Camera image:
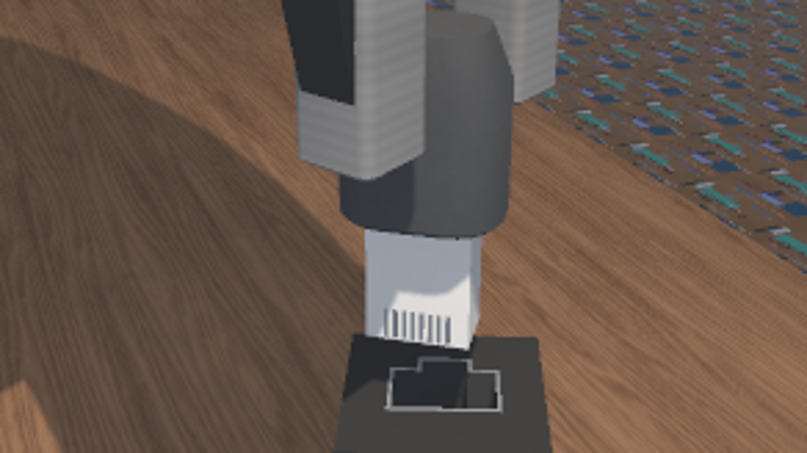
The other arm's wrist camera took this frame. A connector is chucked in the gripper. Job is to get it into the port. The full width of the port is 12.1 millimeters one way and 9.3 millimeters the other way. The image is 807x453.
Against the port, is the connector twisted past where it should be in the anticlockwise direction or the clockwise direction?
clockwise

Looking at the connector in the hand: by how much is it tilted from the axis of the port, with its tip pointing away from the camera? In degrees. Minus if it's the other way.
0

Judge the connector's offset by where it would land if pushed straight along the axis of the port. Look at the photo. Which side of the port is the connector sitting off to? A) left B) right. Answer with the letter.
A

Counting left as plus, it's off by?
2.5 mm

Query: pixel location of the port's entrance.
x=444, y=389

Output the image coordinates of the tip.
x=423, y=328

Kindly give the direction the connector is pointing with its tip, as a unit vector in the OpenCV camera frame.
[-0.02, 0.93, 0.36]

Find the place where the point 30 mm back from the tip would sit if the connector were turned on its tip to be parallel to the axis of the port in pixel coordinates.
x=426, y=79

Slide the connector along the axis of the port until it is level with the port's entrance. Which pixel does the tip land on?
x=423, y=385
